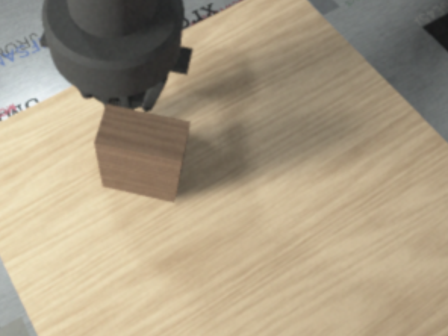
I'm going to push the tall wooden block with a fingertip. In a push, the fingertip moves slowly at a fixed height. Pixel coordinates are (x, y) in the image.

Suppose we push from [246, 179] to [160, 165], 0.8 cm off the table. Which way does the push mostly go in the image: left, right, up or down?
left

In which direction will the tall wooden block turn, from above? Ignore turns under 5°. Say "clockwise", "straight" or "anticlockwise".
anticlockwise
